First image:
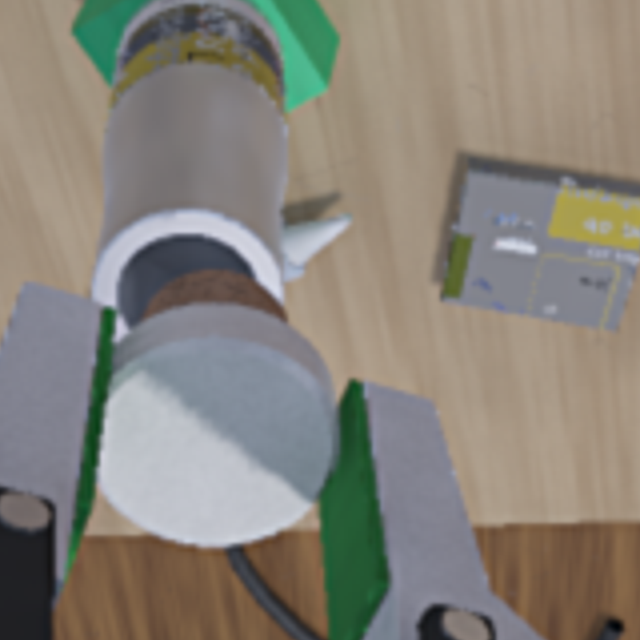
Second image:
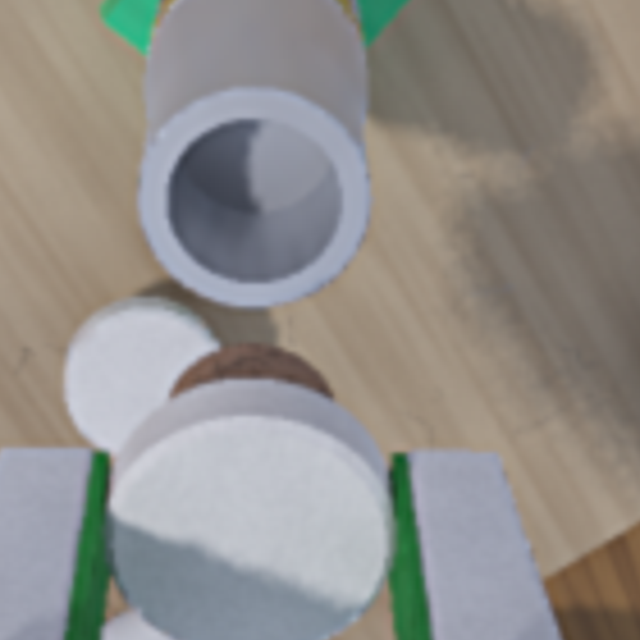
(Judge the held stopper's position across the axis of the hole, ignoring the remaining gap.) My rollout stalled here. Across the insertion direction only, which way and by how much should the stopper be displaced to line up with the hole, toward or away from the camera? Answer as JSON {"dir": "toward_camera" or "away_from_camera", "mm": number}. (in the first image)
{"dir": "away_from_camera", "mm": 12.6}
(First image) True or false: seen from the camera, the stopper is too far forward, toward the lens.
True
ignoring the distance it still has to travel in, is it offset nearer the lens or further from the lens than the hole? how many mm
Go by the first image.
nearer the lens, 12.6 mm
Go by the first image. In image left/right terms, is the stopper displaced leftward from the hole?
No
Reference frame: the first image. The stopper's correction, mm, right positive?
-3.8 mm
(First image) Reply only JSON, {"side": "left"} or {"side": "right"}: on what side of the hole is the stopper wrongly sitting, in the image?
{"side": "right"}
